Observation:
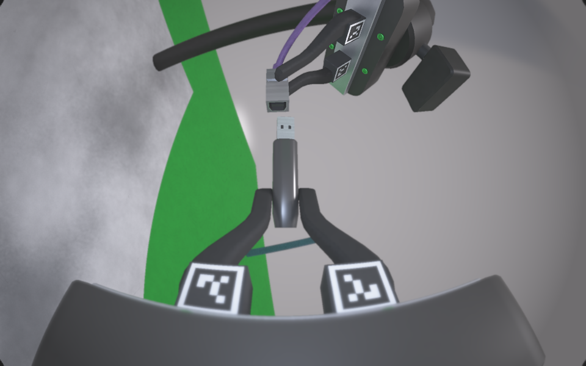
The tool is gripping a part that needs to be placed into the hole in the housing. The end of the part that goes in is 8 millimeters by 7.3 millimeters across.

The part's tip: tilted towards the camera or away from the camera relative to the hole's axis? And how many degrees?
towards, 2°
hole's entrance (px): (277, 106)
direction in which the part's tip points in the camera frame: [-0.01, -0.98, 0.20]
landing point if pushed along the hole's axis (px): (284, 104)
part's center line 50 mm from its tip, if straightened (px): (289, 224)
